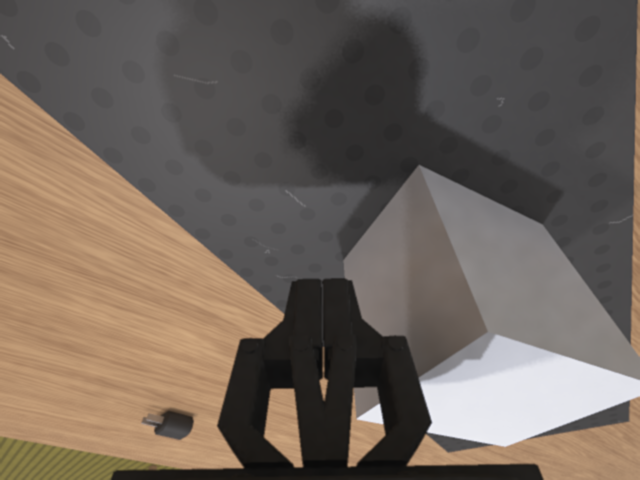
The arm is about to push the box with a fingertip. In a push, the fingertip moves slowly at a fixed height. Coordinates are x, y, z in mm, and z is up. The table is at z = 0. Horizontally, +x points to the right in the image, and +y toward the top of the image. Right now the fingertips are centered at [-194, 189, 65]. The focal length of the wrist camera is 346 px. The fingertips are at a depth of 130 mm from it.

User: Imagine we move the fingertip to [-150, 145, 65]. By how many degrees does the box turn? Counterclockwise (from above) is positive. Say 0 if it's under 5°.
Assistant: 25

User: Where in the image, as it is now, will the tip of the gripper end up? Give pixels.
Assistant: [417, 354]

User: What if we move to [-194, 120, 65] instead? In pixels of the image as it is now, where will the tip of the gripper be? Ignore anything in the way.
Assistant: [321, 380]

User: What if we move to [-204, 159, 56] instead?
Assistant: [300, 321]
